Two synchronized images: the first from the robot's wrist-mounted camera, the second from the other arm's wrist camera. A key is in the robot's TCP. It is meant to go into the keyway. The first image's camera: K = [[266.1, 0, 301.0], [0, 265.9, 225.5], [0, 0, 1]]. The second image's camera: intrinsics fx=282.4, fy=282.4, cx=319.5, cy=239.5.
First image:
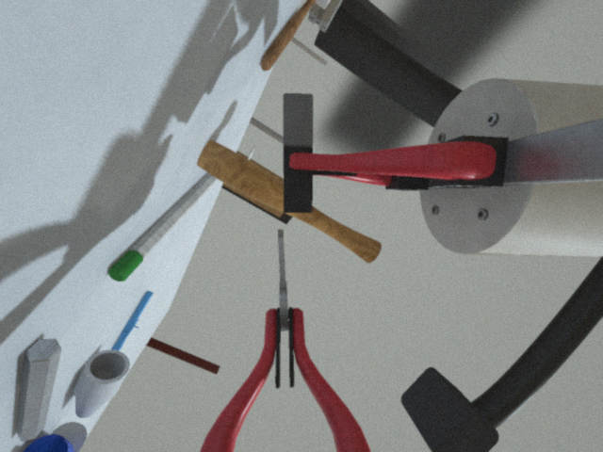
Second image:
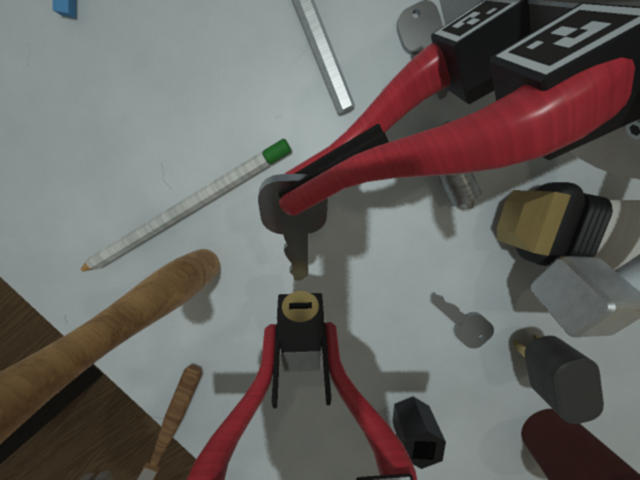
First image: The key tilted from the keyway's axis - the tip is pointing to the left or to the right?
left

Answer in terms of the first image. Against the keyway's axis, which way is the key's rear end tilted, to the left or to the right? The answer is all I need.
right

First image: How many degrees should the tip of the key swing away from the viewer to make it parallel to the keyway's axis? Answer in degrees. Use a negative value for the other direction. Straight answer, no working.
+1.0
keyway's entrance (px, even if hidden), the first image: (297, 211)
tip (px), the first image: (280, 229)
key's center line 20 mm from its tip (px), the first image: (282, 271)
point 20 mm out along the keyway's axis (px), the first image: (297, 255)
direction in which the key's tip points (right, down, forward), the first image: [-0.04, -0.99, -0.13]
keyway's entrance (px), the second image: (300, 305)
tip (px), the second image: (297, 278)
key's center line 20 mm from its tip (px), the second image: (295, 243)
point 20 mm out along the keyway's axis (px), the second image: (299, 272)
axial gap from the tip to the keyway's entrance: 8.3 mm
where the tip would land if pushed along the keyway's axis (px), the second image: (297, 290)
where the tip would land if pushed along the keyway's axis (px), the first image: (280, 211)

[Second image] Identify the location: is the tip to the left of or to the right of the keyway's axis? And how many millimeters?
1.0 mm left
